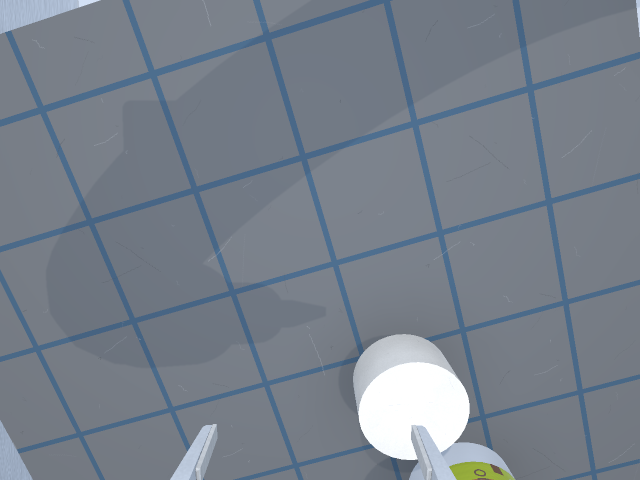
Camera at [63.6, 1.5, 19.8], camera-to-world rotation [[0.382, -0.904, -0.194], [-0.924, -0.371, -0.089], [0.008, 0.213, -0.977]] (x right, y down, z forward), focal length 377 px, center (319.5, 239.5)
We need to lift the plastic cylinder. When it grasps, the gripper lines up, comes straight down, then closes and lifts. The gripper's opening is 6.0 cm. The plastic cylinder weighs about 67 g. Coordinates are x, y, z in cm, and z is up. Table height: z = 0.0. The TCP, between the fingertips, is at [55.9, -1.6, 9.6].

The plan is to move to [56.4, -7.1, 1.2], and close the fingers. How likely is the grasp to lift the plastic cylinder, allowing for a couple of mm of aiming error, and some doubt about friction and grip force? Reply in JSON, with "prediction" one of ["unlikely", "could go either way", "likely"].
{"prediction": "unlikely"}

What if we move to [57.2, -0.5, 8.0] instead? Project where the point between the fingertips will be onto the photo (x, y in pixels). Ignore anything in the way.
[298, 355]

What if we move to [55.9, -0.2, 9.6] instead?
[271, 415]

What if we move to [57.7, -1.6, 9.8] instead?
[337, 384]

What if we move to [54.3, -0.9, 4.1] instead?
[287, 369]

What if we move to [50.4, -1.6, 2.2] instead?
[274, 415]
